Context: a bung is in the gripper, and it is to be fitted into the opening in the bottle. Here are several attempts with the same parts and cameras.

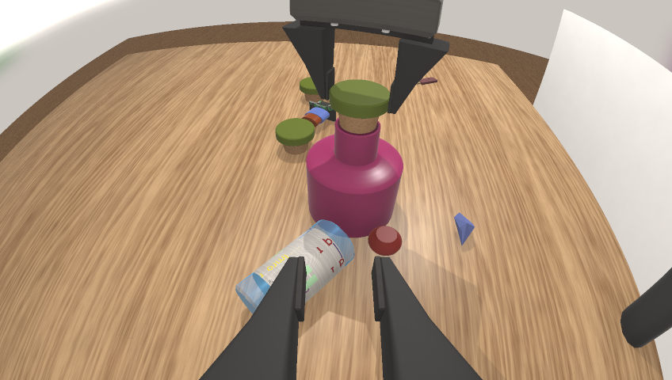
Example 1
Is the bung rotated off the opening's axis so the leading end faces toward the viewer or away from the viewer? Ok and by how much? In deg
0 degrees

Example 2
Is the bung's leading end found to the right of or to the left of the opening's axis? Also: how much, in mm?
0.0 mm

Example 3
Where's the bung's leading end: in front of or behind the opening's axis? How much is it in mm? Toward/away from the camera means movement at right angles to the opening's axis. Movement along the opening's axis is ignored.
0.0 mm

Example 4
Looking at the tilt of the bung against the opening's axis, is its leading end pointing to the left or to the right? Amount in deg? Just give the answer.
0 degrees

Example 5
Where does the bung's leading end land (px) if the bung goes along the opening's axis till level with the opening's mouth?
(357, 124)

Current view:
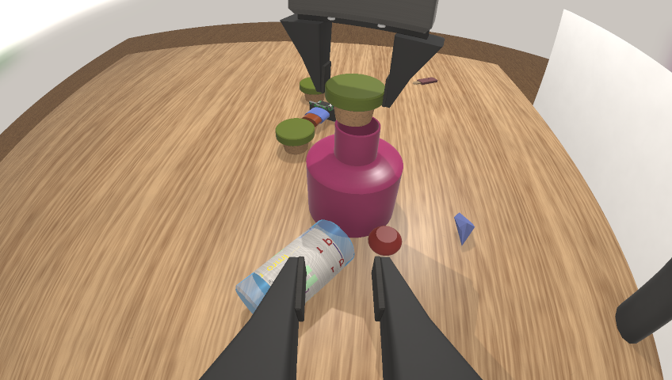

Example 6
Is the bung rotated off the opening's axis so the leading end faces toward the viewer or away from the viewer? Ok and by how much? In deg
away, 1 degree

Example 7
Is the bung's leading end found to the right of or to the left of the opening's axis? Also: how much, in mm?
left, 4.1 mm

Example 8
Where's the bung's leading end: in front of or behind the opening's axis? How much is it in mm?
behind, 5.7 mm

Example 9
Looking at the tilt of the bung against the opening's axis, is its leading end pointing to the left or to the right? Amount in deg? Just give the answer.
0 degrees

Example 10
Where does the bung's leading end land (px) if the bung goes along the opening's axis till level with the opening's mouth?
(353, 119)

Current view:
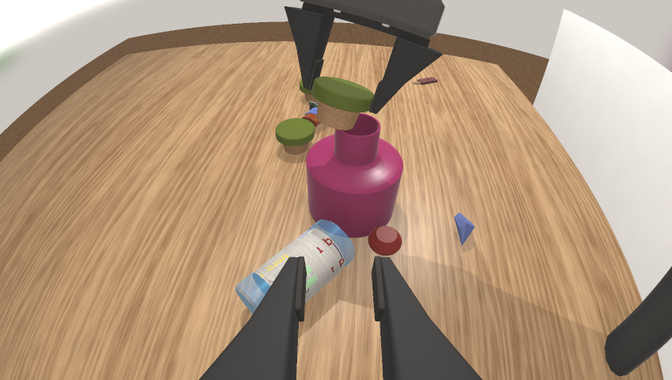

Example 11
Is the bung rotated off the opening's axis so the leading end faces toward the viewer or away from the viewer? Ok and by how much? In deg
toward, 10 degrees

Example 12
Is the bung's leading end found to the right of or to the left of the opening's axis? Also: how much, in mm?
left, 18.2 mm

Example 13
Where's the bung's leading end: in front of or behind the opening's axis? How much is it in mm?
in front, 7.3 mm

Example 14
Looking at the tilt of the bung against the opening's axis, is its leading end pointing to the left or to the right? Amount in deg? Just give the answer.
left, 13 degrees

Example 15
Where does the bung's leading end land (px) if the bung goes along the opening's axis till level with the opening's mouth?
(334, 127)

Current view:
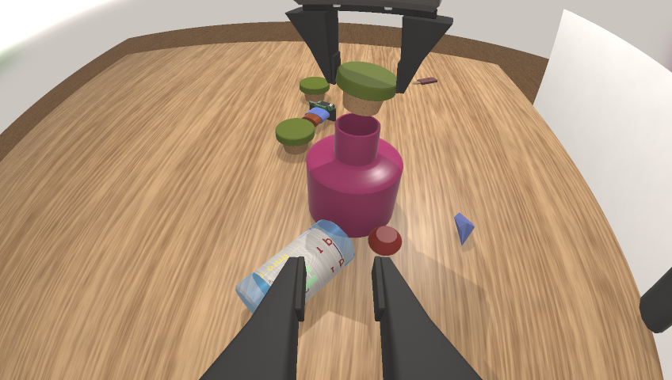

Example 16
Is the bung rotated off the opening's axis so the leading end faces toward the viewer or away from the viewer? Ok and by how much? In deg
away, 1 degree

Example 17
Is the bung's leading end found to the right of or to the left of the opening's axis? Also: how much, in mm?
right, 1.3 mm

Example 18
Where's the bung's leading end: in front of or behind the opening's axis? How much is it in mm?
behind, 5.4 mm

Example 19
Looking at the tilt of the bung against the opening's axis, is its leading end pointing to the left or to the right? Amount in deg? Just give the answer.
left, 8 degrees

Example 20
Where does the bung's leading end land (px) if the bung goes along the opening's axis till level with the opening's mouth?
(359, 120)

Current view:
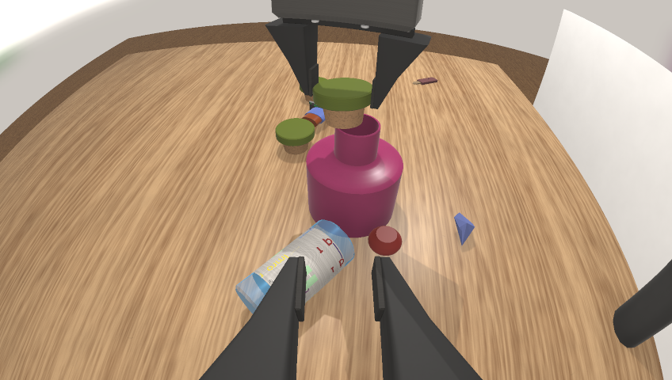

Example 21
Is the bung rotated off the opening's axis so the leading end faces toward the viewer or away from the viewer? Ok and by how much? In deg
toward, 5 degrees

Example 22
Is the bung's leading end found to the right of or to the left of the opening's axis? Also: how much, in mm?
left, 11.3 mm

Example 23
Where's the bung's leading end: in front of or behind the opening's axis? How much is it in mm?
behind, 0.5 mm

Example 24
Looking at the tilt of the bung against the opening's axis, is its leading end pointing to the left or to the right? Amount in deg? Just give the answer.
right, 4 degrees

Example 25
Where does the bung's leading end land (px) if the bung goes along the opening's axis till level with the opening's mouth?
(344, 122)

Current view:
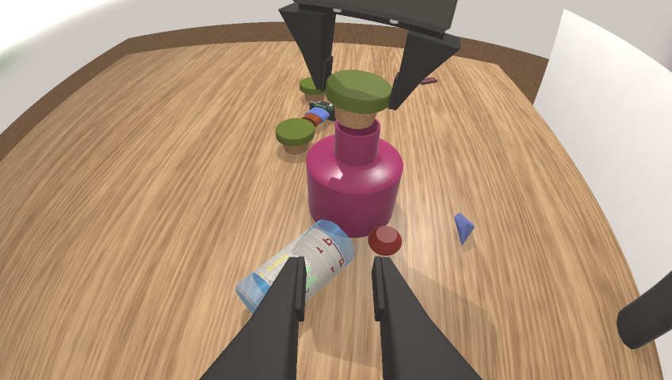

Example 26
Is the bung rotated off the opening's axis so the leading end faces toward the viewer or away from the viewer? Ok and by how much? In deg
away, 3 degrees

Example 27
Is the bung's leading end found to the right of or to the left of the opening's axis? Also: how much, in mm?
left, 3.1 mm

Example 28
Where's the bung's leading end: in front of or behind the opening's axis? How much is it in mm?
in front, 11.2 mm

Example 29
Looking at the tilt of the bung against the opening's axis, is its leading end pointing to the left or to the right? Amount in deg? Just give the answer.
left, 4 degrees

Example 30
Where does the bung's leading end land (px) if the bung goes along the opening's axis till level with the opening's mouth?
(353, 131)

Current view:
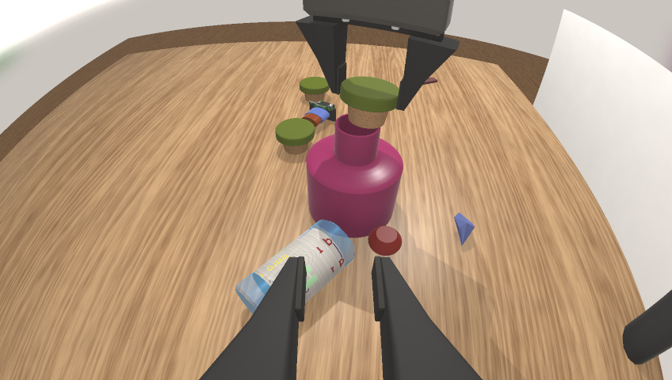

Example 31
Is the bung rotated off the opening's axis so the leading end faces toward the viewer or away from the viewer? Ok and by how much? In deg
toward, 3 degrees

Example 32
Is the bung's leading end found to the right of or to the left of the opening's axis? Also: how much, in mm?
right, 6.5 mm

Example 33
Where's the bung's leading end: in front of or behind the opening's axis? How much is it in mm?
behind, 3.9 mm

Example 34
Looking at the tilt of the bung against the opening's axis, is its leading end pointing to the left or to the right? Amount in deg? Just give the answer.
left, 3 degrees

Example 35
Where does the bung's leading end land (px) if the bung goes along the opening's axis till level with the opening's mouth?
(366, 122)

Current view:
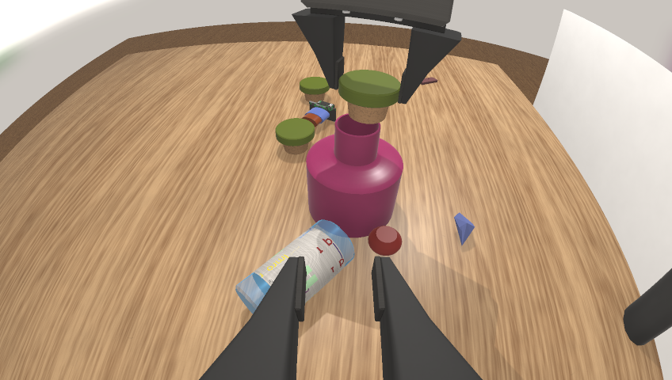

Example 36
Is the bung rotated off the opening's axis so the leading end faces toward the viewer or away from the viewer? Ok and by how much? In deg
0 degrees

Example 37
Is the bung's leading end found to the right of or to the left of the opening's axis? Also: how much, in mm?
right, 6.6 mm

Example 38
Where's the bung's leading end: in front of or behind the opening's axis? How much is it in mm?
behind, 1.6 mm

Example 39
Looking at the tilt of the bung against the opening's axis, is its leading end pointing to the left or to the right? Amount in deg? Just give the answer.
0 degrees

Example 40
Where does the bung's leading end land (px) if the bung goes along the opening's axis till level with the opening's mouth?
(366, 123)
